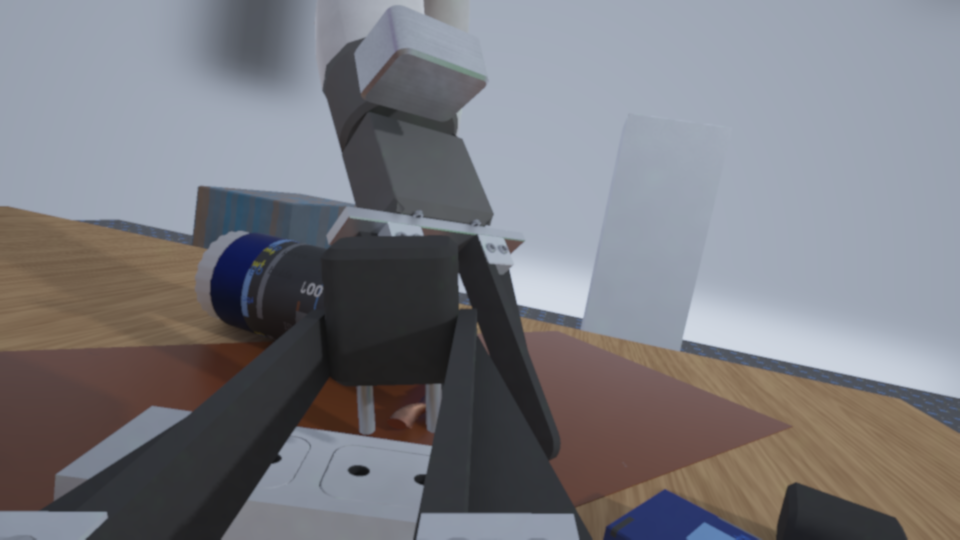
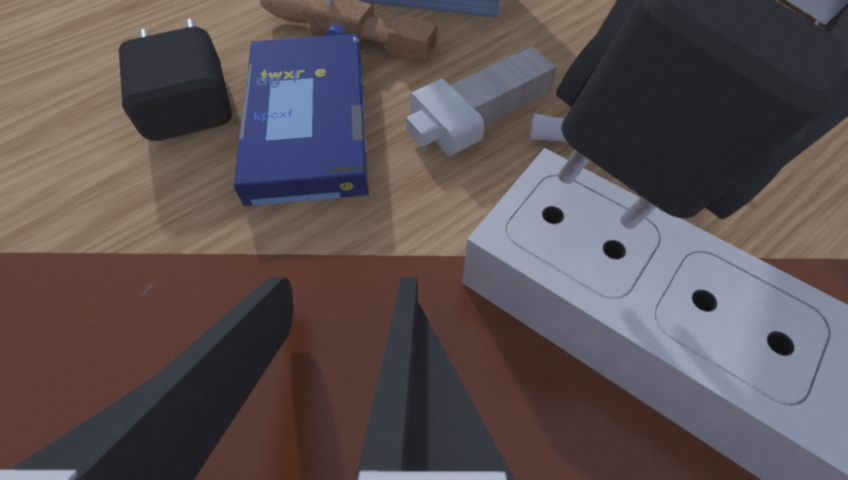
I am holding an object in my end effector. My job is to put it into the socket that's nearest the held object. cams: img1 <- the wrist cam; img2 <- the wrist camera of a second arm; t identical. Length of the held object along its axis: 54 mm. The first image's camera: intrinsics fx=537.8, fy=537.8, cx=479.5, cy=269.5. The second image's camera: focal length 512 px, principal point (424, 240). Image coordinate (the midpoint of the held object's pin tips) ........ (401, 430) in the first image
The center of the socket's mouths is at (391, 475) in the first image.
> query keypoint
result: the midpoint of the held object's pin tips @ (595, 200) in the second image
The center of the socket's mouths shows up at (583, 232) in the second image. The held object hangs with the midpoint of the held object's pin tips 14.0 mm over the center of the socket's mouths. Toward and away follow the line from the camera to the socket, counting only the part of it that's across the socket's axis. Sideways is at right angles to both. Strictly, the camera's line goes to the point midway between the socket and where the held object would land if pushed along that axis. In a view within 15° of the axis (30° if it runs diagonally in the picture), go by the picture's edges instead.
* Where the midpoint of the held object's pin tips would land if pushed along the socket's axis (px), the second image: (581, 230)
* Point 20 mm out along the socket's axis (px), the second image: (603, 187)
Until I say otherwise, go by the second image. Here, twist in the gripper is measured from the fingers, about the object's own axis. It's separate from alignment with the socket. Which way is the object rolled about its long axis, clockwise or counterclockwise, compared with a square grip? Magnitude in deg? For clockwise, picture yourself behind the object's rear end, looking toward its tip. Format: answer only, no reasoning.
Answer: Counterclockwise, 3 degrees
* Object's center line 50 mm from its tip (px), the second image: (735, 41)
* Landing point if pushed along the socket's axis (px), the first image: (393, 475)
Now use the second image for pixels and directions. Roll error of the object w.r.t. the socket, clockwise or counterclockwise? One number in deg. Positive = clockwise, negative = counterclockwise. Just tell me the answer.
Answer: 0
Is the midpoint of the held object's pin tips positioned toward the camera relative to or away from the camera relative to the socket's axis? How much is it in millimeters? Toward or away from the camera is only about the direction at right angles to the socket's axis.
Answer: Away, 0.4 mm
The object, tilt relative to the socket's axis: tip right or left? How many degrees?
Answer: Left, 12 degrees
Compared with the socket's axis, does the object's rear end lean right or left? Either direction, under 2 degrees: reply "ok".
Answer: Right
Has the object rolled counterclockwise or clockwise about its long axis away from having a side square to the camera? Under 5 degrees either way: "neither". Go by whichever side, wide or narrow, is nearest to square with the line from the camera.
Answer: neither
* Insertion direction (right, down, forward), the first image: [-0.18, 0.98, 0.13]
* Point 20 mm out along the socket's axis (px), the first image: (402, 409)
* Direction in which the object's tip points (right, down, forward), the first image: [0.01, 0.97, 0.23]
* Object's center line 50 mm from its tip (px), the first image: (392, 258)
